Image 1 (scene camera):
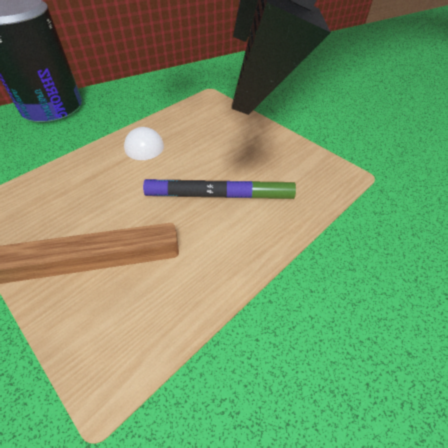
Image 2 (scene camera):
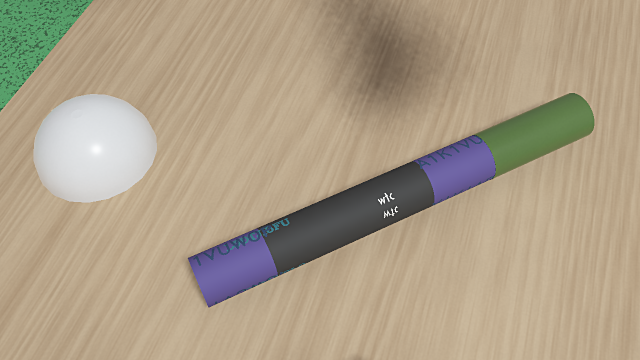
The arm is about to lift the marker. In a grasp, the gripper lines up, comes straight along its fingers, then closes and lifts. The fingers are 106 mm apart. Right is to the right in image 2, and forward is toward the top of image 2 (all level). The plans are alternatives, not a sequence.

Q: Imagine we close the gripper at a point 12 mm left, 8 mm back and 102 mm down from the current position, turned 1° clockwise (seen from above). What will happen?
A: It's held firmly, and lifts cleanly.

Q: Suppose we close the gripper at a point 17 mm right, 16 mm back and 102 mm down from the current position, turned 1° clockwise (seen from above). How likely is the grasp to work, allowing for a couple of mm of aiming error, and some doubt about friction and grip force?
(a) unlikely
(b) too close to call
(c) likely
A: c

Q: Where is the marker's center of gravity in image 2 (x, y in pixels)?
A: (403, 191)

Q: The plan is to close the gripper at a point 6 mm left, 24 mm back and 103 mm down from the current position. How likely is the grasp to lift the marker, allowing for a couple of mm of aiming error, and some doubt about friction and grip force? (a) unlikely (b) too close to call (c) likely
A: c

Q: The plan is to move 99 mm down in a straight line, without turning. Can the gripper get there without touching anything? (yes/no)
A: yes

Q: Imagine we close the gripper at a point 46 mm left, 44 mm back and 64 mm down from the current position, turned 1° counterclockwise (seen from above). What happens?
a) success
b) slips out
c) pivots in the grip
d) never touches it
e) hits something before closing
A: d

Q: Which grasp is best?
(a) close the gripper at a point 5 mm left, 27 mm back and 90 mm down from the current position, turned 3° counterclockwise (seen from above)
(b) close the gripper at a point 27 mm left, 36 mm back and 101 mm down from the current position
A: (b)

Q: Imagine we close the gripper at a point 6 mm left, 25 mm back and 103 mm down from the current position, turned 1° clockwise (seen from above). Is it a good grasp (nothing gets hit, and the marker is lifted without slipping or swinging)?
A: Yes

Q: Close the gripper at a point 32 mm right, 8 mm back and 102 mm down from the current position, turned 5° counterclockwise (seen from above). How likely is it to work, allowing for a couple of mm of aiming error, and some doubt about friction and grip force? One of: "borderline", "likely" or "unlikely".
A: likely
